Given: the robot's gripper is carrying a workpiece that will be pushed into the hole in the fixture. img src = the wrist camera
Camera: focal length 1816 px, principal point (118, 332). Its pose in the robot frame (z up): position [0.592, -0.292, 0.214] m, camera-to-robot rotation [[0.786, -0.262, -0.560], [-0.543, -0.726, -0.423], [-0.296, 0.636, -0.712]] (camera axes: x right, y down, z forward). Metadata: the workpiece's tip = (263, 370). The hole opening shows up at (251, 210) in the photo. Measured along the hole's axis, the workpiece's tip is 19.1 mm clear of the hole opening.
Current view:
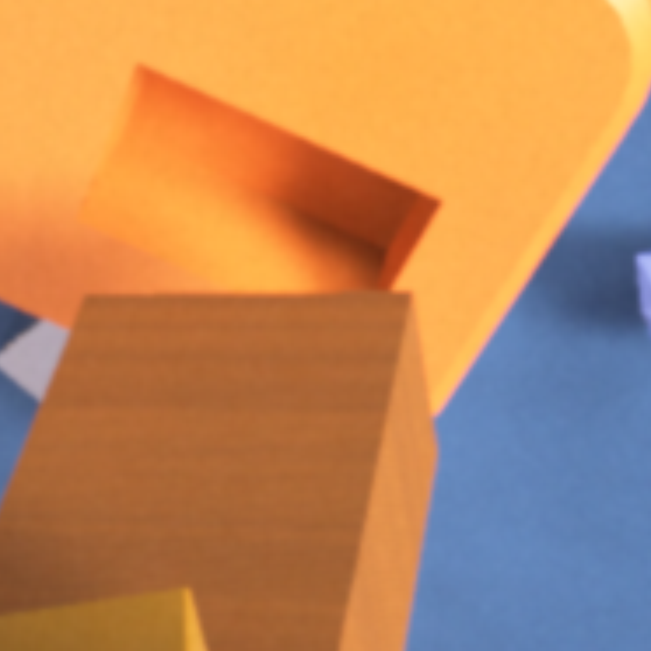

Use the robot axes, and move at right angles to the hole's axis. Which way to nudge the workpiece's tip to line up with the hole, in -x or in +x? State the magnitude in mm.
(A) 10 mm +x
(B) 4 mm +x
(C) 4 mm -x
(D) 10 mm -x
C
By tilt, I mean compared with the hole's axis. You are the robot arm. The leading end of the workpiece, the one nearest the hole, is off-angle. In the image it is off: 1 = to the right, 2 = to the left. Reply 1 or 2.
2
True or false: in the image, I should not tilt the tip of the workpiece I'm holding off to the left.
True
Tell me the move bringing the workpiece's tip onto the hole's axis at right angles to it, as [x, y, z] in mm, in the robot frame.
[-3.9, 4.7, 0.0]
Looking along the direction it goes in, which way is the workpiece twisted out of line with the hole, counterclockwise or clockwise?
It's twisted 30° counterclockwise out of line.
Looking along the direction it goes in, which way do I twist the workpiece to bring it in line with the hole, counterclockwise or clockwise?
Twist it 30° clockwise.
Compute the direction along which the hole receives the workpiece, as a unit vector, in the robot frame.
[0.00, 0.00, -1.00]
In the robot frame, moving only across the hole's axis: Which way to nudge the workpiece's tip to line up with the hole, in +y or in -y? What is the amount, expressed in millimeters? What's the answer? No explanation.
5 mm +y
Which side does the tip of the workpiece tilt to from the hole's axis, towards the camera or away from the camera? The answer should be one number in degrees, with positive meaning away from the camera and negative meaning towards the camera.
0
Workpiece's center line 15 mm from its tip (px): (227, 497)
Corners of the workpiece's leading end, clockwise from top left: (86, 290), (413, 287), (438, 448), (131, 442)
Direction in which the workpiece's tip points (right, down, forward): [0.25, -0.66, 0.71]
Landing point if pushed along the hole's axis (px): (312, 236)
